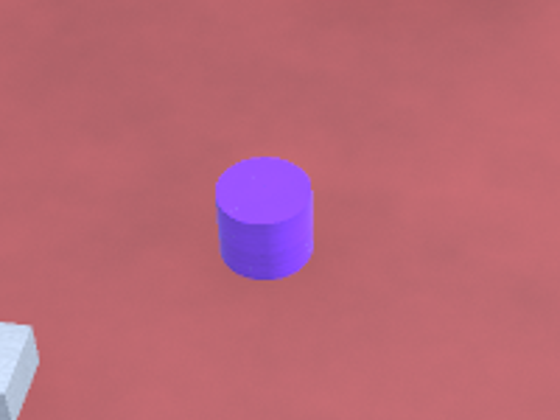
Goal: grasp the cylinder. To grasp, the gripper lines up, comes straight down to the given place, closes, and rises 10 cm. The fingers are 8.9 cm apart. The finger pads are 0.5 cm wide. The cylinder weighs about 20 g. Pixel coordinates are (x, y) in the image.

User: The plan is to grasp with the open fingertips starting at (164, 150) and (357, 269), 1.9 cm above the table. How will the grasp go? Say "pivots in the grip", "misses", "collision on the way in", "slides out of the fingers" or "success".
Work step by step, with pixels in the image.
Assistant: Way in: clear.
The fingers overlap it by 0.8 cm from their tips.
Width at the pads: 3.1 cm
Once gripped, the pads press on it head-on.
Weight: about 20 g
Center of mass: (264, 218), 0.2 cm horizontally from the middle of where it's gripped
The pads can hold that.
Answer: success
